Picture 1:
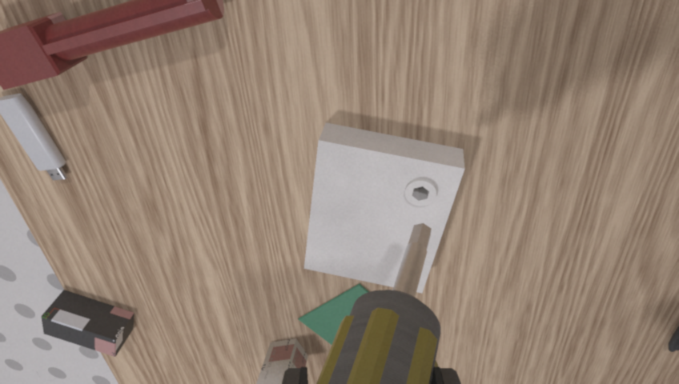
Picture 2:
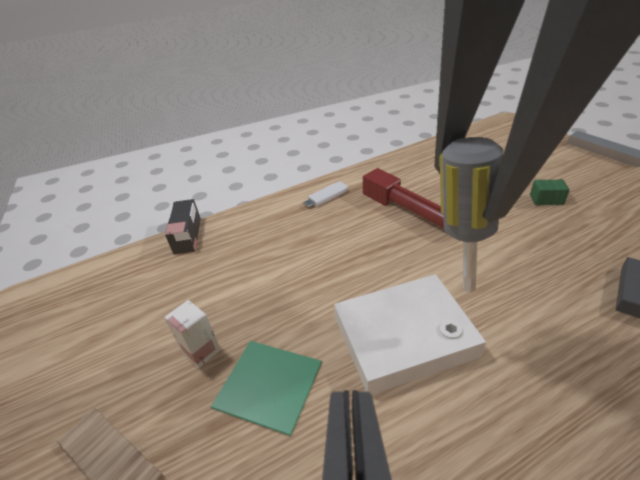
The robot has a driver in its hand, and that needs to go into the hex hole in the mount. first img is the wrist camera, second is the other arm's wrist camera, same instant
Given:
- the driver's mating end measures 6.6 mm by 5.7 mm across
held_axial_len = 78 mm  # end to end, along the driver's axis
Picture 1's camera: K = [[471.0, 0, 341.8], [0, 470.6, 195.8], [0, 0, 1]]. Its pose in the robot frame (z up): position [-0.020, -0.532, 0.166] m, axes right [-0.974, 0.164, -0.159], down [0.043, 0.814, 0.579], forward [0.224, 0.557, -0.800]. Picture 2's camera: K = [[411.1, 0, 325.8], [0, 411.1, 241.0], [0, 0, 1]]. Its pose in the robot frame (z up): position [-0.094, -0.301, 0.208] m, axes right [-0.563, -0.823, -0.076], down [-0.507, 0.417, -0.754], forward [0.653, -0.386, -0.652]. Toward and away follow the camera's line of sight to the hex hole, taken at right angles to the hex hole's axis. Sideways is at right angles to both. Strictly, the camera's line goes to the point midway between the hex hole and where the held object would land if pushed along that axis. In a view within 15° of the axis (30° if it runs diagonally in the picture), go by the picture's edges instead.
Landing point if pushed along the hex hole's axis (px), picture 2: (461, 324)
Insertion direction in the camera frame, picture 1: [0.16, -0.58, 0.80]
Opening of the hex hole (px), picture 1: (420, 193)
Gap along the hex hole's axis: 29.5 mm
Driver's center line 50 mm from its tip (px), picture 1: (384, 359)
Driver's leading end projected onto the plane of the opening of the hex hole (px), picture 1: (424, 179)
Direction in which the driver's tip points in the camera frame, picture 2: [0.17, 0.82, 0.54]
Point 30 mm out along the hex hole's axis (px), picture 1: (418, 245)

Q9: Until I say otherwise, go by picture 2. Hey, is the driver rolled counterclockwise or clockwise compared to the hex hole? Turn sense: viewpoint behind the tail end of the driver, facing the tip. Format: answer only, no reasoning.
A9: Counterclockwise

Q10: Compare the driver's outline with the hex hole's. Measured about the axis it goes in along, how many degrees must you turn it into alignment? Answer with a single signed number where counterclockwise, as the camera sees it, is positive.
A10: -8 degrees

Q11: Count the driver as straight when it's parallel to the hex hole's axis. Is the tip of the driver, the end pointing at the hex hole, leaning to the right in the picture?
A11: Yes

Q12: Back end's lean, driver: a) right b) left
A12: b
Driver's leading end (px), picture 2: (469, 289)
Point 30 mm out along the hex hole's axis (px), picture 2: (458, 292)

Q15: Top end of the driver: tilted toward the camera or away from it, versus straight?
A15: Away

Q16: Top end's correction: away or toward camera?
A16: toward
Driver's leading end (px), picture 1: (422, 229)
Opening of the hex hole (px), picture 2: (451, 328)
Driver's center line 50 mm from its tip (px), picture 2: (471, 204)

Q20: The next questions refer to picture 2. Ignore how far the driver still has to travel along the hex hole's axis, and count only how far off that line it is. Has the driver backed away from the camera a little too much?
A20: Yes

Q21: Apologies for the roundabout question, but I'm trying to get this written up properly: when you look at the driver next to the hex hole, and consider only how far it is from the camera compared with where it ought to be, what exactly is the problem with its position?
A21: It's too far from the camera

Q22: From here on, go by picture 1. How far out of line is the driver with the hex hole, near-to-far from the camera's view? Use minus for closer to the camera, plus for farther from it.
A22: -6.4 mm

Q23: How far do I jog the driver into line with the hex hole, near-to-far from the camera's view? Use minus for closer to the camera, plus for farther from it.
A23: +6.4 mm

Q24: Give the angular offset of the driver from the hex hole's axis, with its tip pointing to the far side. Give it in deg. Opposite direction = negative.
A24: -1
